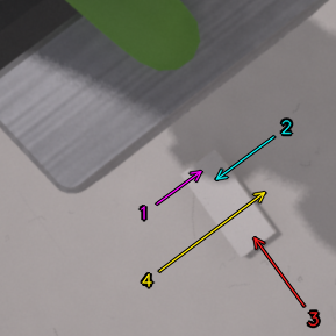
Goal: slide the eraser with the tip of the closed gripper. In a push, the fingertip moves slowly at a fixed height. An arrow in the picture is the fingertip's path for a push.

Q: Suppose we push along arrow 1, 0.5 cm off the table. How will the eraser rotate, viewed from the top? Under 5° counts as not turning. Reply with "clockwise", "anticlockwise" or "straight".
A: clockwise
